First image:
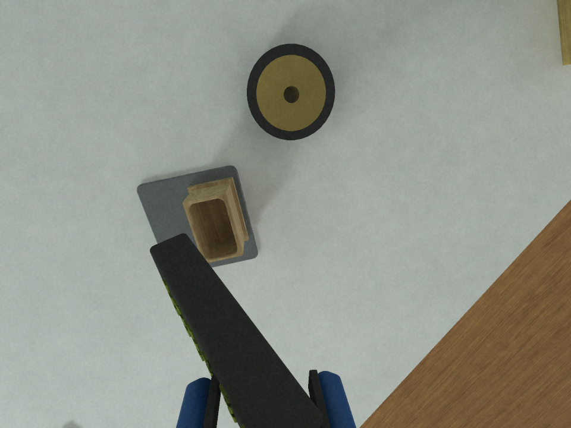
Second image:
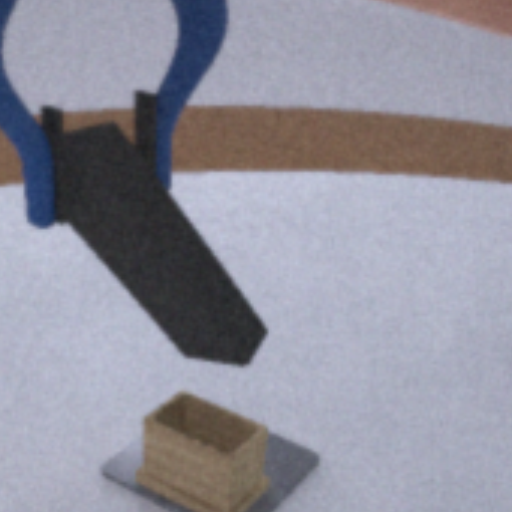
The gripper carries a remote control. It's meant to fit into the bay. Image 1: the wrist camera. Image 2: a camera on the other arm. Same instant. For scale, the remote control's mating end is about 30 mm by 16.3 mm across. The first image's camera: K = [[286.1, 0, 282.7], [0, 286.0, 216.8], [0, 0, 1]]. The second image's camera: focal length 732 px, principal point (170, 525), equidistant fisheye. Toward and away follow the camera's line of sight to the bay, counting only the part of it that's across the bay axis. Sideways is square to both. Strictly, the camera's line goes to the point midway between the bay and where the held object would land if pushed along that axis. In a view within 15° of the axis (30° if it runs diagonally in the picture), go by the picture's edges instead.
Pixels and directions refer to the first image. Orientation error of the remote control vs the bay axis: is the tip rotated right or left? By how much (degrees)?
Left, 35°

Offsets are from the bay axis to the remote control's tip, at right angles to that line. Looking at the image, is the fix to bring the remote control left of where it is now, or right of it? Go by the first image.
The fix is to bring it right.

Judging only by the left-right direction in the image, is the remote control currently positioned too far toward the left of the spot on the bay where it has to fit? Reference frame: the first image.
Yes

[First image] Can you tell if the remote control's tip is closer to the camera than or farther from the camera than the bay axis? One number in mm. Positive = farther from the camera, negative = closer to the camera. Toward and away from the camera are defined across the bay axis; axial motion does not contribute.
12.3

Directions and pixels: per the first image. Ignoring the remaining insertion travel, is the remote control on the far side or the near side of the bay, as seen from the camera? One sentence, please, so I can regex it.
It is on the far side.

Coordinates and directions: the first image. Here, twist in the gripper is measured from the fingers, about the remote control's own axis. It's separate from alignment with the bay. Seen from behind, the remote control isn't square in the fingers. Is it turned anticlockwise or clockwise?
anticlockwise

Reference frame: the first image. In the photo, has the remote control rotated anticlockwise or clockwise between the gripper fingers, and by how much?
It has rotated 6° anticlockwise between the fingers.

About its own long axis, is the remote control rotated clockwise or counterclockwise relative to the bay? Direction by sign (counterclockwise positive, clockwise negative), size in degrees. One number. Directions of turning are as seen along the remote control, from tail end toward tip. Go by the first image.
-3
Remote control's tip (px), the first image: (177, 264)
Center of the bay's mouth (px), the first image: (213, 230)
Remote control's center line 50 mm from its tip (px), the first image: (229, 348)
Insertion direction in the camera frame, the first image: [-0.09, -0.35, 0.93]
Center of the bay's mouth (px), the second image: (205, 422)
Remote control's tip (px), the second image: (224, 343)
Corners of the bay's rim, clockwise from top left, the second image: (150, 417), (183, 393), (261, 427), (230, 454)
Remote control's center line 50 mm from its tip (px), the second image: (141, 238)
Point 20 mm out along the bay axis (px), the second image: (208, 371)
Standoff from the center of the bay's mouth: 22.3 mm
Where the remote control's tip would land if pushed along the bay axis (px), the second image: (221, 398)
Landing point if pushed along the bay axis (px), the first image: (187, 242)

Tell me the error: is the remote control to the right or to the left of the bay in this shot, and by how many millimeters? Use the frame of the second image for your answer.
To the right, 4.8 millimeters
